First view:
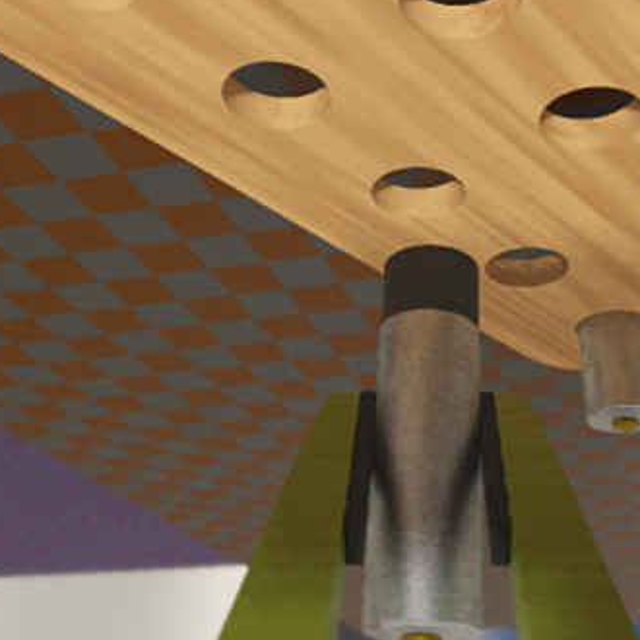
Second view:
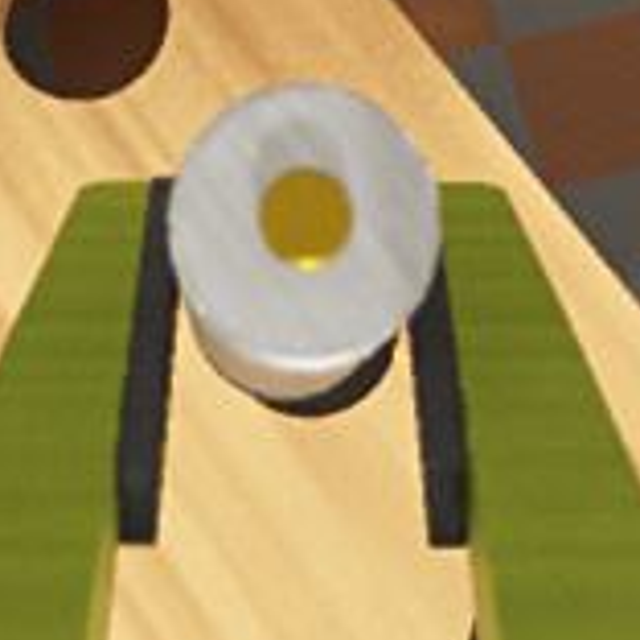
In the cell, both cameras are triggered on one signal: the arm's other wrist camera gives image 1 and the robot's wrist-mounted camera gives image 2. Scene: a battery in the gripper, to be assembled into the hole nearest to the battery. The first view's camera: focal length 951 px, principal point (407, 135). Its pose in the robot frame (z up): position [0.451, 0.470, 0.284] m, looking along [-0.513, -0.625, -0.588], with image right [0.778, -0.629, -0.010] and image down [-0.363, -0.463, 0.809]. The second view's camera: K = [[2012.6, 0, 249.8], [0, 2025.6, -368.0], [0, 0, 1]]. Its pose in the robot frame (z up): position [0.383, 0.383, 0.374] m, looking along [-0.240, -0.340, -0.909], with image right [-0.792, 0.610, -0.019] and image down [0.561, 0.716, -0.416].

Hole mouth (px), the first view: (418, 193)
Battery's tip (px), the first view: (431, 267)
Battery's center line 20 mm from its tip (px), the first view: (428, 394)
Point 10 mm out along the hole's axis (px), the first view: (417, 248)
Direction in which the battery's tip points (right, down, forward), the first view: [0.04, -0.79, 0.61]
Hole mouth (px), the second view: (308, 318)
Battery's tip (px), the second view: (282, 299)
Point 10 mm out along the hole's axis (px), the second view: (309, 304)
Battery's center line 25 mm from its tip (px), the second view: (291, 266)
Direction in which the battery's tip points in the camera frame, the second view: [-0.01, 0.39, 0.92]
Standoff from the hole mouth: 13 mm
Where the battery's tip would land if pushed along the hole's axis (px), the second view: (283, 319)
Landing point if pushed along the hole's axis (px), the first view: (431, 193)
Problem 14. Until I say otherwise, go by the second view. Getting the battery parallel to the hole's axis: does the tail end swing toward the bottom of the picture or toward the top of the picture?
Up
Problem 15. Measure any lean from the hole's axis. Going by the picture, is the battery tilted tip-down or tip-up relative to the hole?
tip-up
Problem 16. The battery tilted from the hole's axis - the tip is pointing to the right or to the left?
Left
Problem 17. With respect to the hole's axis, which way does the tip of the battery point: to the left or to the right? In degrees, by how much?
1.6° left
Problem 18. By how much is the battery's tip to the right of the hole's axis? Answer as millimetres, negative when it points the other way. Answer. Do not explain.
-2
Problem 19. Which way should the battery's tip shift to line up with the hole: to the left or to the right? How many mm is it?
2 mm right
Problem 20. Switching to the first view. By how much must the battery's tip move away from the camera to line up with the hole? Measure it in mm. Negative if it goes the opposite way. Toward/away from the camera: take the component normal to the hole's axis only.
0
